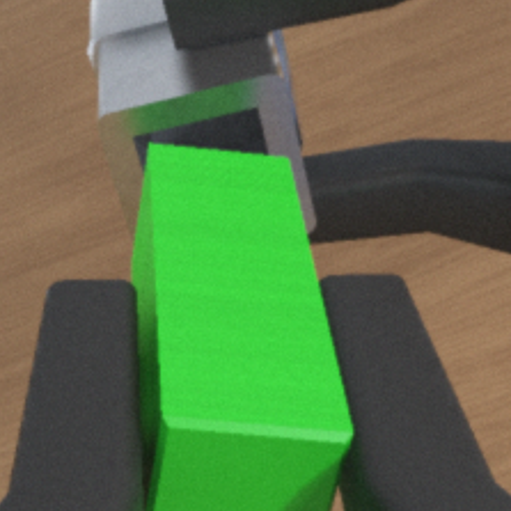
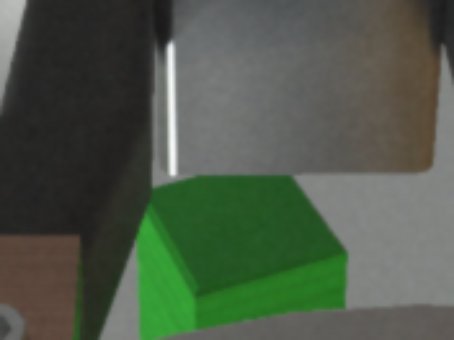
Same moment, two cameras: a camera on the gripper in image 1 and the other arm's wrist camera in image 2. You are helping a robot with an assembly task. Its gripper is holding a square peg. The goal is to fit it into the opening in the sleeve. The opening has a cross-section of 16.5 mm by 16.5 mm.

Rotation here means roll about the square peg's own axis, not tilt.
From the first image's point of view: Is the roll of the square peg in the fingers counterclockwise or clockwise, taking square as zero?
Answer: Clockwise

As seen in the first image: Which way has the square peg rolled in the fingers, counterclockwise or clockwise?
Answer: Clockwise
